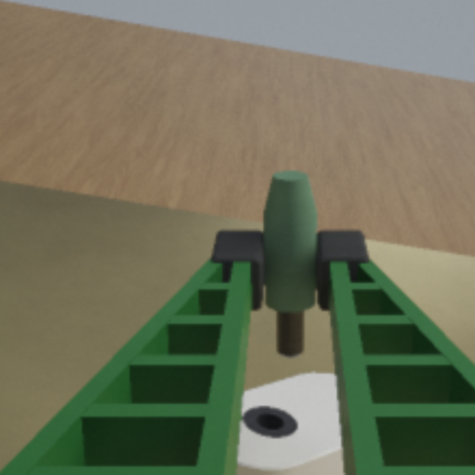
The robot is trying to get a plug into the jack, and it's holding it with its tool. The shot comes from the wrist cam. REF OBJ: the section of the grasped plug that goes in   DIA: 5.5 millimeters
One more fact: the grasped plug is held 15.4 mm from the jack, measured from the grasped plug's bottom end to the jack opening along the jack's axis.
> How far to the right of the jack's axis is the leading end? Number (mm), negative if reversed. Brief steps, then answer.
Leading end at [290, 353], jack at [270, 421]
Gap along the axis ≈ 15.4 mm
Pushed straight in, it lands at [277, 420]
Its miss has a component of 6.6 px right
Scale that way ≈ 4.95 px/mm
Offset = 6.6 / 4.95 = 1.3 mm
Answer: 1.3

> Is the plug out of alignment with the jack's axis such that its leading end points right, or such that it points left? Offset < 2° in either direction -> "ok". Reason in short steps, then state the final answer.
Leading end at [290, 353]
30 mm back along its center line: [290, 207]
If it were straight, that would be at [317, 211]
The difference has a component of 28.0 px left
At about 5.4 px/mm, that's 28.0 / 5.4 = 5.2 mm
Its upper end leans asin(5.2 / 30) = 10° that way, so its leading end points right
Answer: right

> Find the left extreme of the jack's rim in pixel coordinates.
[256, 418]

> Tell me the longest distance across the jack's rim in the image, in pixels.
29

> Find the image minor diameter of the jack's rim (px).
15

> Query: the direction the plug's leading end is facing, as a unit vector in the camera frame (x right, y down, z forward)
[0.00, 0.94, 0.34]

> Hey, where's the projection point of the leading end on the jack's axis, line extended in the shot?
[283, 354]
